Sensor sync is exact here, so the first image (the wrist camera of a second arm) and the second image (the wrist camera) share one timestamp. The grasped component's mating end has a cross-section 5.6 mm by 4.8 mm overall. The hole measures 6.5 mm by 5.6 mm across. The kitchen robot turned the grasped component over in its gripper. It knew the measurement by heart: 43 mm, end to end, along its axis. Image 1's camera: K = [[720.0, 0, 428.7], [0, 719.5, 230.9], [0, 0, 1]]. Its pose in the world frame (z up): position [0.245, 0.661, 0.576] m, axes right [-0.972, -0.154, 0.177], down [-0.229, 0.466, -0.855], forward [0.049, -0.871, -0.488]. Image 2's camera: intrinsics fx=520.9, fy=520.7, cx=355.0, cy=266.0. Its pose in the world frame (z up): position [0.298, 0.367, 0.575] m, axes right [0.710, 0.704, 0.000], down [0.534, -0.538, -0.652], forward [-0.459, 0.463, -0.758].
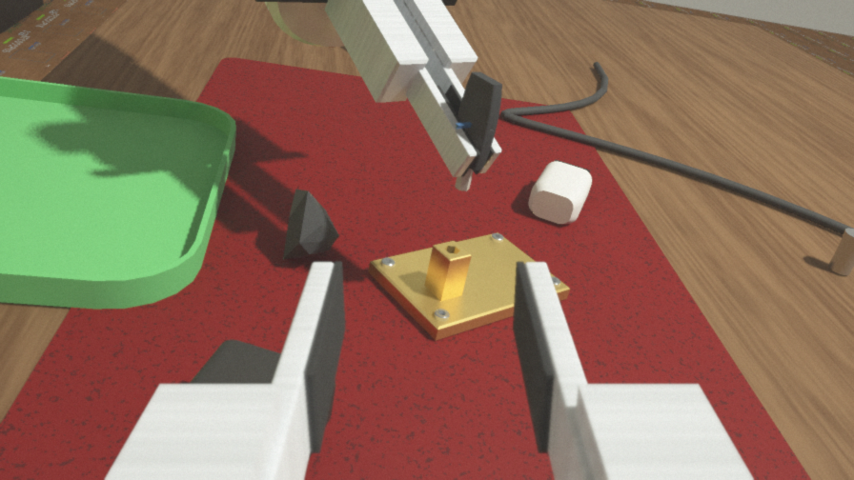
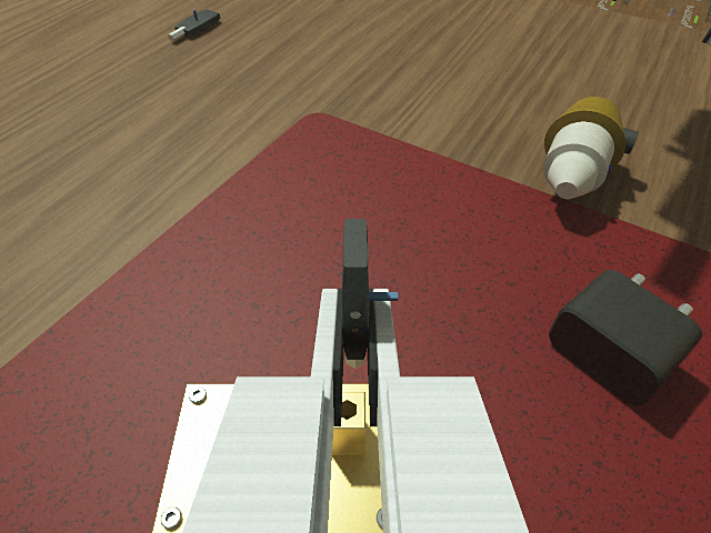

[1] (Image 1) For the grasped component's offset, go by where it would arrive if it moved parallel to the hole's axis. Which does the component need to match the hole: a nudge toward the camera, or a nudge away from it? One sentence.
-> It needs a nudge away from the camera.
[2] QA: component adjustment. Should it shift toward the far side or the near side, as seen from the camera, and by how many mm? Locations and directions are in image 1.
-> Far side, 2 mm
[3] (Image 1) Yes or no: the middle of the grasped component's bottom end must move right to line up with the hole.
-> Yes
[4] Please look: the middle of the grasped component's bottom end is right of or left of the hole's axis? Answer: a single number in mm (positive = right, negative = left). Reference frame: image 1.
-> -2
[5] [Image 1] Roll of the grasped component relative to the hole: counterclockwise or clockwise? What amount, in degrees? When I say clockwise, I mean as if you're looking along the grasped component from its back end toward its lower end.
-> 0°
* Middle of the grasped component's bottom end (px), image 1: (461, 188)
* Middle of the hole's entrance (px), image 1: (452, 249)
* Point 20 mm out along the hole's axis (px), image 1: (462, 205)
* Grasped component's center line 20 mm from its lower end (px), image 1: (472, 139)
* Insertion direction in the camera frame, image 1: [-0.18, 0.85, 0.49]
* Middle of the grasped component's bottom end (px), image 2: (355, 359)
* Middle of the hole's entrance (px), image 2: (347, 409)
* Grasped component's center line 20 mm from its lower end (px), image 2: (355, 313)
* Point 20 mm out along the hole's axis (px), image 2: (346, 376)
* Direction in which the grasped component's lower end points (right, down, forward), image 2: [0.00, 0.65, 0.76]
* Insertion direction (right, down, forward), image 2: [0.00, 0.65, 0.76]
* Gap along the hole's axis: 28 mm
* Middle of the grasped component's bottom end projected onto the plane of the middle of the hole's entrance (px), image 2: (355, 409)
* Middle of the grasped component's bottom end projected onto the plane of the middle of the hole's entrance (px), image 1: (447, 251)
